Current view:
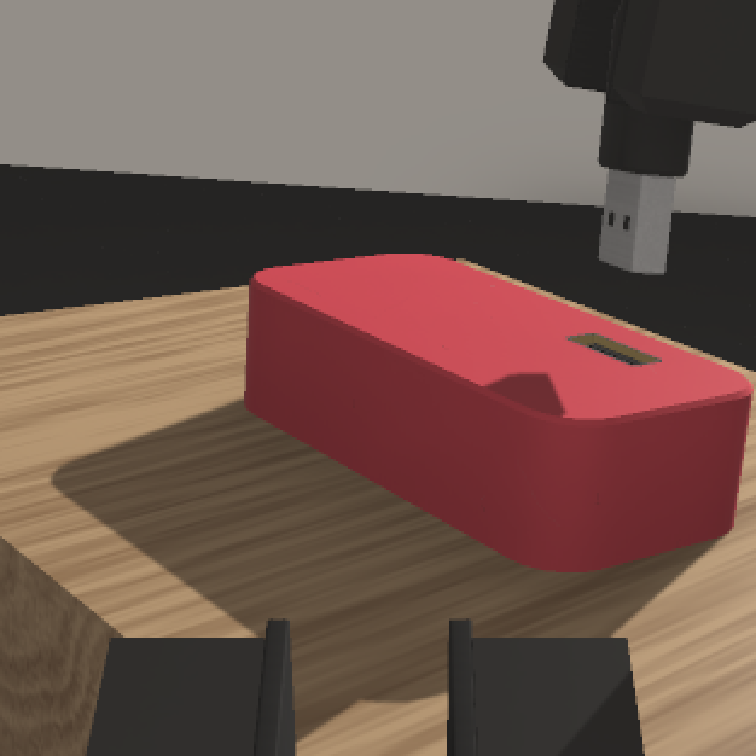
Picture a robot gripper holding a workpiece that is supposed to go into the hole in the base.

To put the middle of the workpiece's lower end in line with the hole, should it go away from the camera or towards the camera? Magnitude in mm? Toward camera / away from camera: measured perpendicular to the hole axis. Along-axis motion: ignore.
0.3 mm towards
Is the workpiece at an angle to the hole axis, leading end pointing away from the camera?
no
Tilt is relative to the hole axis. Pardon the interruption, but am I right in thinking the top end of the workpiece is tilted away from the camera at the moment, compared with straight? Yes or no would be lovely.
Yes
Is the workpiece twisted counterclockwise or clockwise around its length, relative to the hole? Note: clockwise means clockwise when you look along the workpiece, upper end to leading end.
clockwise
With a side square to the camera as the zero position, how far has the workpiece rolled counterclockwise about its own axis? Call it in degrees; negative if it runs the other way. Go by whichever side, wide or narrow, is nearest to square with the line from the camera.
+22
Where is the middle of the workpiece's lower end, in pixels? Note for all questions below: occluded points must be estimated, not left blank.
(630, 267)
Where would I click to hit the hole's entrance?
(613, 349)
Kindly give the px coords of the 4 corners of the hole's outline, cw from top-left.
(567, 338), (594, 333), (660, 360), (633, 365)
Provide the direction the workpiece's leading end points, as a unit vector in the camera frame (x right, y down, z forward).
[-0.09, 0.98, 0.19]
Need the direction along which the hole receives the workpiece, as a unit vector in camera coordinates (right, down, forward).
[-0.07, 0.94, 0.33]
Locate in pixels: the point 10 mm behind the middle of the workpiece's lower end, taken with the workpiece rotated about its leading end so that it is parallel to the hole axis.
(639, 189)
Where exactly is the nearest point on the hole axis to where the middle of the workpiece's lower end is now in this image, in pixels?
(622, 267)
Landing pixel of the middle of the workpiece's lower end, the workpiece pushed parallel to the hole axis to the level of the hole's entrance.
(620, 349)
